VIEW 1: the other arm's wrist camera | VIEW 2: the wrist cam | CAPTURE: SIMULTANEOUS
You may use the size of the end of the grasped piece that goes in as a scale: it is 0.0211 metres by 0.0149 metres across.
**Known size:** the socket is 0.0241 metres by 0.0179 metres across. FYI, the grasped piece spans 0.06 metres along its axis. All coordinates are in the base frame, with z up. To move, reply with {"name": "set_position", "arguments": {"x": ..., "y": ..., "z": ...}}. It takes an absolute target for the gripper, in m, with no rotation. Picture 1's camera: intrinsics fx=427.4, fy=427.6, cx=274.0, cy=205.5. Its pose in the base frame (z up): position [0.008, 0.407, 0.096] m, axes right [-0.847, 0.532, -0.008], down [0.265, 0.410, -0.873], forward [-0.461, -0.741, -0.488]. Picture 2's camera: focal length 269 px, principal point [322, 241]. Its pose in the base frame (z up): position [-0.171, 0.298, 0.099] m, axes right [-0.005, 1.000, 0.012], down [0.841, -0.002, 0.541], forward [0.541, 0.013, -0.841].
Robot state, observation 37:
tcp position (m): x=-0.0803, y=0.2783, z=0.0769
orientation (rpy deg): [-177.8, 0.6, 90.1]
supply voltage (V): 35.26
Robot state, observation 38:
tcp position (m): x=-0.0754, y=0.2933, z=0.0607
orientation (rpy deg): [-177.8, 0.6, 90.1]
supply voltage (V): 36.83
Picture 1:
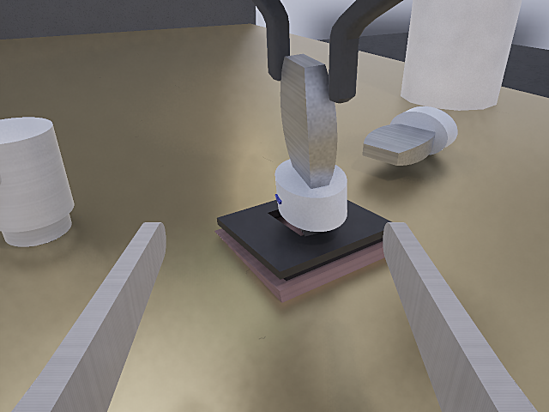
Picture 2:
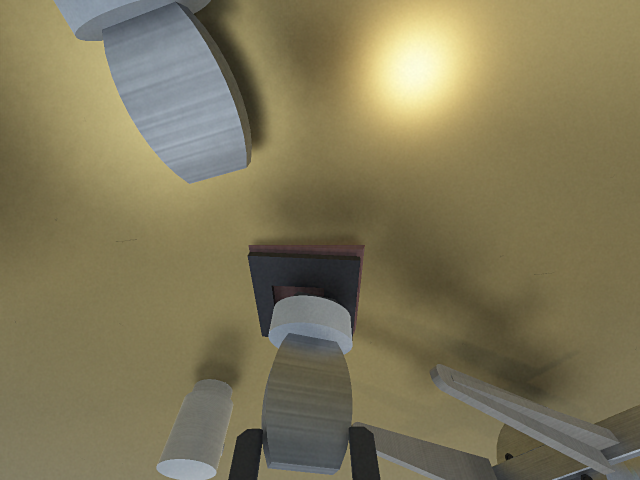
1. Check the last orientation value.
[-177.8, 0.6, 90.1]
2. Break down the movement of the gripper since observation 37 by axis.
x=0.0049, y=0.0150, z=-0.0162
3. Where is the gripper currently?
x=-0.0754, y=0.2933, z=0.0607
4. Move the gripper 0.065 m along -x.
{"name": "set_position", "arguments": {"x": -0.1404, "y": 0.2933, "z": 0.0607}}
